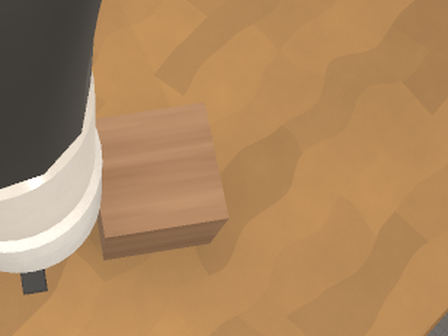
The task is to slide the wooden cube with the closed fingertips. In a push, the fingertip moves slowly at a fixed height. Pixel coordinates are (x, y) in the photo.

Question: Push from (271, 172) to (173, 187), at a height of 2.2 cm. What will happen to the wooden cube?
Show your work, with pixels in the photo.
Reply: In the photo, it goes mostly left.
The center of mass is at (151, 185). Projected to the push's height, it's at (150, 190).
The push's line passes through the center of mass.
Pushing left, through the center of mass, slides it with almost no turn.
Answer: It slides along with almost no turn.
